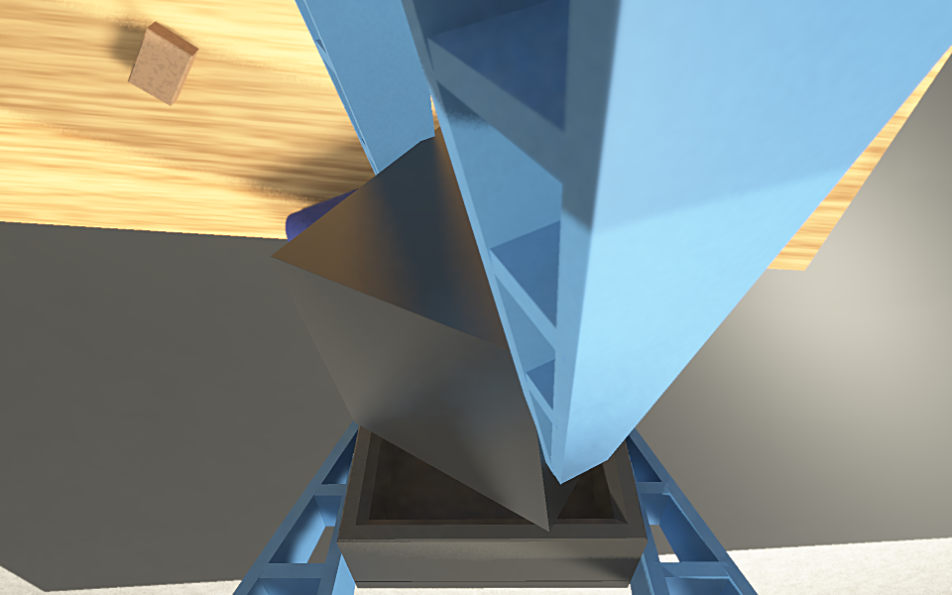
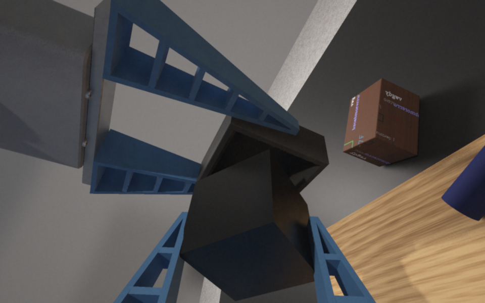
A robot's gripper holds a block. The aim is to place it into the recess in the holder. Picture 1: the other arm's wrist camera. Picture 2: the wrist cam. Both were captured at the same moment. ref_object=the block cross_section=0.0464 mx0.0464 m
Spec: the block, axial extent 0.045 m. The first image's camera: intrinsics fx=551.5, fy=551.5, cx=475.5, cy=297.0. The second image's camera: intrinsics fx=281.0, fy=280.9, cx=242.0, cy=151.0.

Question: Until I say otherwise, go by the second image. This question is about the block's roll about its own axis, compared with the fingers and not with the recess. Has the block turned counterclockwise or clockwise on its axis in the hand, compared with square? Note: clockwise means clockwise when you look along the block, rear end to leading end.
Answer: counterclockwise
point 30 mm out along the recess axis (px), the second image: (253, 221)
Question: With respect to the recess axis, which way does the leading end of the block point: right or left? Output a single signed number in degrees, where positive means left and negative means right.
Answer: 2.7
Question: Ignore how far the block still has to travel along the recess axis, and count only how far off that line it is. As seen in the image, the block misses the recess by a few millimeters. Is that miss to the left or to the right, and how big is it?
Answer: To the left, 1.6 mm
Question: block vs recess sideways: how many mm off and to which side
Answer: 1.6 mm, left
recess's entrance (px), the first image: (489, 411)
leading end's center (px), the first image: (505, 385)
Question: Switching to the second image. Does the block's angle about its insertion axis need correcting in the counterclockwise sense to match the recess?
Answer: Yes.
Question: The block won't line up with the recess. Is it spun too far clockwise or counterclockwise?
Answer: It's spun 33.5° too far clockwise.
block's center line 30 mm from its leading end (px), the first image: (486, 280)
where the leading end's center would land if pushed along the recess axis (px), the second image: (253, 180)
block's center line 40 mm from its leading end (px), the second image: (251, 256)
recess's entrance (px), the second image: (256, 177)
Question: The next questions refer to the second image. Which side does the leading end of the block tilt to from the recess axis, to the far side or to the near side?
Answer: far side
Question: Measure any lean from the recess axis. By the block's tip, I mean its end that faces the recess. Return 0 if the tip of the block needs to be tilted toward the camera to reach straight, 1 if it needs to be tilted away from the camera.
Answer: 0
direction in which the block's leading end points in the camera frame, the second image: [0.04, -0.60, 0.80]
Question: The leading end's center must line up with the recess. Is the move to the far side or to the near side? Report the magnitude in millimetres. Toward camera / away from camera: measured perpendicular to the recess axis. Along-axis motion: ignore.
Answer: near side, 3.0 mm
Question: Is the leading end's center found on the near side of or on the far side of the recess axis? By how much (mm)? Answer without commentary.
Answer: far side, 3.0 mm
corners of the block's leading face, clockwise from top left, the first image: (475, 288), (651, 348), (549, 532), (354, 422)
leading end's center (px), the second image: (252, 193)
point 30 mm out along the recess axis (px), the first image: (488, 317)
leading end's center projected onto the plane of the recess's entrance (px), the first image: (504, 412)
